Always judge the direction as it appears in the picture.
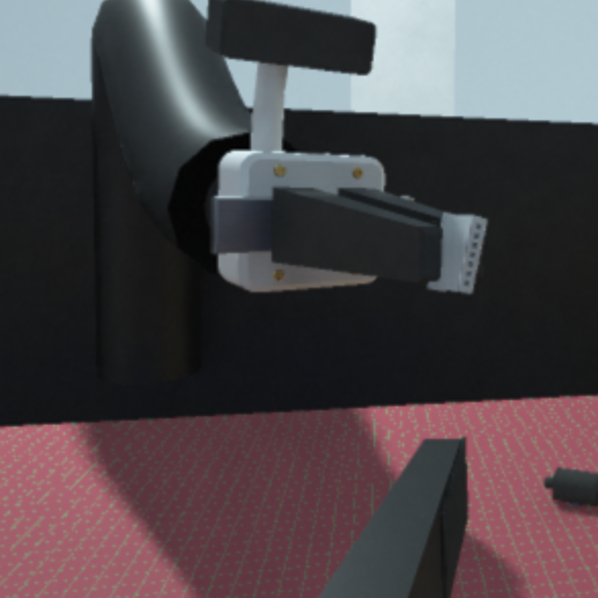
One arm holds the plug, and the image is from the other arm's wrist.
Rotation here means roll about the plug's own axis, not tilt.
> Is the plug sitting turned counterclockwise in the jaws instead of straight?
No
